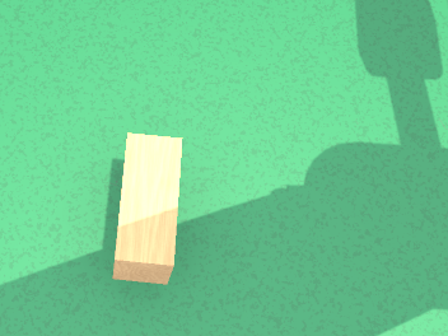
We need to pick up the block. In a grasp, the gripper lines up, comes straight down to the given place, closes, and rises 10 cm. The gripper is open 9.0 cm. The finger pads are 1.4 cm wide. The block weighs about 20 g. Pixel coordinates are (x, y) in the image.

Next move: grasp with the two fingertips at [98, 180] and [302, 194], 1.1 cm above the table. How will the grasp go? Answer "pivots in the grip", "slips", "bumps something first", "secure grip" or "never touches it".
secure grip
